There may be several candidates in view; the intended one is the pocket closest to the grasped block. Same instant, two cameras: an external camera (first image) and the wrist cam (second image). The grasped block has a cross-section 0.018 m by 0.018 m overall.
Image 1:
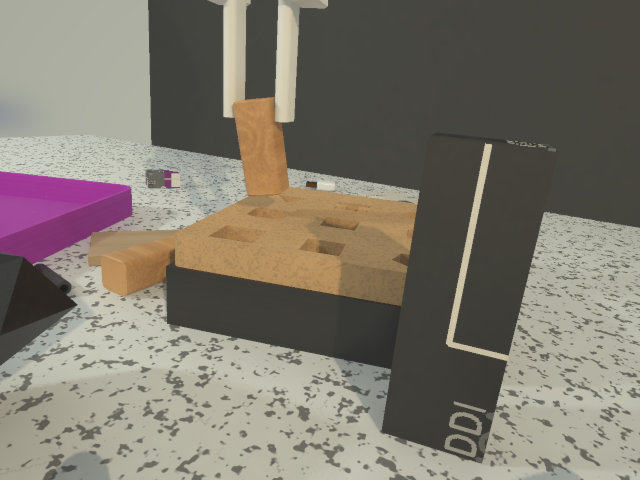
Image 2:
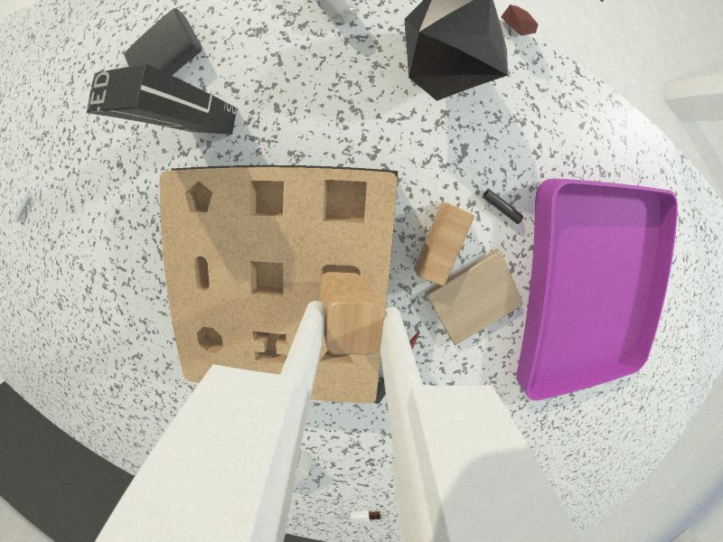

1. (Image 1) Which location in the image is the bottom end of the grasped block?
(268, 191)
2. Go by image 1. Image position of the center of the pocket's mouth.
(269, 213)
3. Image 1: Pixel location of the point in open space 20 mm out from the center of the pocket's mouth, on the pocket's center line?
(271, 173)
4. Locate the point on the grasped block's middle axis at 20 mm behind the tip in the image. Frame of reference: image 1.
(263, 150)
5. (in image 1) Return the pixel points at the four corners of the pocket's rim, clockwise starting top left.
(244, 214), (258, 206), (292, 211), (281, 220)
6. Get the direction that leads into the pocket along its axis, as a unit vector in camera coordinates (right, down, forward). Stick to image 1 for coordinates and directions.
[-0.09, 0.95, 0.30]
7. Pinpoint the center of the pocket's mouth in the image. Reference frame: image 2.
(340, 283)
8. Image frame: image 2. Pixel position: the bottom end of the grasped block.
(340, 292)
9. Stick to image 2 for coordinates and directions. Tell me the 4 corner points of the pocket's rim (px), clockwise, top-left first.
(321, 263), (360, 266), (358, 303), (320, 300)
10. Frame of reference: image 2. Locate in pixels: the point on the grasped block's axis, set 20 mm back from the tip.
(346, 306)
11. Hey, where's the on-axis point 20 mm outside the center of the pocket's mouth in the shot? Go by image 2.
(336, 299)
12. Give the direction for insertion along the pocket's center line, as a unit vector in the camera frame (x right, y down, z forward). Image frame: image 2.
[0.01, -0.28, 0.96]
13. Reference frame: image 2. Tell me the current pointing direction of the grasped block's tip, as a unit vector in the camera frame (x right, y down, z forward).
[-0.17, -0.21, 0.96]
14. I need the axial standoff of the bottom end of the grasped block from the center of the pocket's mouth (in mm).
11.3
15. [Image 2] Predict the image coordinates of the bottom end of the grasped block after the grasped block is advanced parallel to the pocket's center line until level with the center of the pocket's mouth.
(342, 283)
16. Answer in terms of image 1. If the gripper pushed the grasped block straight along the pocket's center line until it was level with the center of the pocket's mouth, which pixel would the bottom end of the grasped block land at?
(267, 212)
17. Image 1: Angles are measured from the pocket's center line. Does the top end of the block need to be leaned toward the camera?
No
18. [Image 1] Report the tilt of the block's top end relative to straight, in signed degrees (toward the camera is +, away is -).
+2°
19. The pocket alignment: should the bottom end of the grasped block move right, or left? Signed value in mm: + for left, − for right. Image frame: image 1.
-1.0
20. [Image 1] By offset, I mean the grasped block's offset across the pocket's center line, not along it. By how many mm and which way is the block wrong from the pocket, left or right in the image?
1.0 mm left
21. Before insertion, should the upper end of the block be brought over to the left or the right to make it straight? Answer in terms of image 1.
right
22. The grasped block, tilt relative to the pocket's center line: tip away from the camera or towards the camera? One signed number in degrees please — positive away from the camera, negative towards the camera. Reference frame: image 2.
6
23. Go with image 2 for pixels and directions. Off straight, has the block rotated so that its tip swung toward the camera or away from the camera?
Away from the camera
